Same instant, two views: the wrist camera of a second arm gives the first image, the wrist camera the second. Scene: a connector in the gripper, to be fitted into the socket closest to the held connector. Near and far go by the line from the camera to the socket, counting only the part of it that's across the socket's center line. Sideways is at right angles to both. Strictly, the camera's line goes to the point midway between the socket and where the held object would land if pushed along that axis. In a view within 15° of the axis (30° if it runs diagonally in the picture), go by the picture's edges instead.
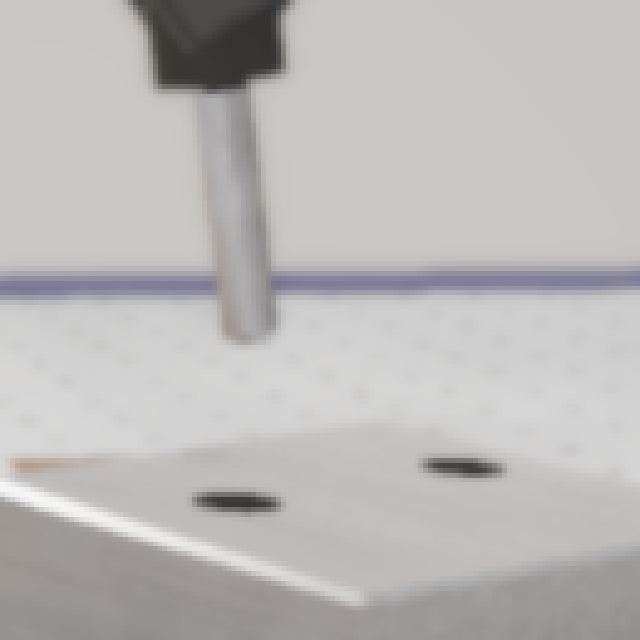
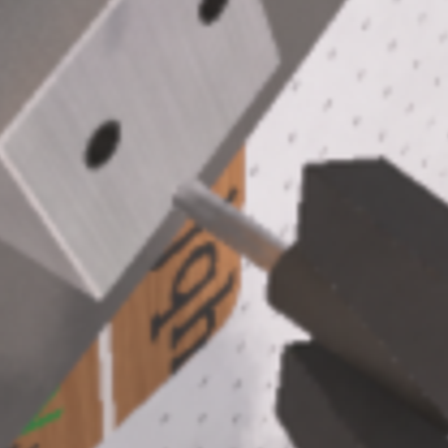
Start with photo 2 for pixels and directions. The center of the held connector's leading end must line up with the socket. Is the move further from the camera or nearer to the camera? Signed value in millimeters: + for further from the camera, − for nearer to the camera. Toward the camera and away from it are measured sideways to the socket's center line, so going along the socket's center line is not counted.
-0.6
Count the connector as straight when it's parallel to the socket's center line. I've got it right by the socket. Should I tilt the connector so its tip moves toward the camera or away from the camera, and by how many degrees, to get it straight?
Tip toward the camera, 8°
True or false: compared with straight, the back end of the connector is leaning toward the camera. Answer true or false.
true
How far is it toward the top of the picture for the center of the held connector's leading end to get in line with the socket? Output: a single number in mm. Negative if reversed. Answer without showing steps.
0.4
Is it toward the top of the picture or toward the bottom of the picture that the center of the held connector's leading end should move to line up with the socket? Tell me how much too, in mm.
0.4 mm up
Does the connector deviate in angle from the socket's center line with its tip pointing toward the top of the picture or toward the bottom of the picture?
Up
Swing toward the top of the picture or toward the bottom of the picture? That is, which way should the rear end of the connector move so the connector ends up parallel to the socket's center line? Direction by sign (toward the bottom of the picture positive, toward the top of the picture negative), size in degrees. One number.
-5
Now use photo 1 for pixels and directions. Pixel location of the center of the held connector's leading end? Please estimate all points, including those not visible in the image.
[250, 340]
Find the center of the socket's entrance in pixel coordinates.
[237, 502]
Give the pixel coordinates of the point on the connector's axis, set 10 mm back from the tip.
[234, 197]
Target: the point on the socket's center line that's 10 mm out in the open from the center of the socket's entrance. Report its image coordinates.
[245, 362]
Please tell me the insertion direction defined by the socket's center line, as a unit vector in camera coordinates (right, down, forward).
[-0.03, 0.97, 0.25]
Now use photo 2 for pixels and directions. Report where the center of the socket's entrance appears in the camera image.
[102, 144]
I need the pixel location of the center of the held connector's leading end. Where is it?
[181, 192]
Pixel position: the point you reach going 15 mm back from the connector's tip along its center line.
[275, 257]
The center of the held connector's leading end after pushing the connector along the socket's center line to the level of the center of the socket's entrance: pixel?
[103, 149]
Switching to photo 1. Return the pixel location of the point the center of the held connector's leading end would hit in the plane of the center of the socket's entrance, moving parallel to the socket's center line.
[241, 504]
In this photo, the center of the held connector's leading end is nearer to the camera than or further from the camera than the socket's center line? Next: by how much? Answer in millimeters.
0.6 mm nearer
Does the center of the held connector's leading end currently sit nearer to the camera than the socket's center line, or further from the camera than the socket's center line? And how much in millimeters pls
0.6 mm nearer
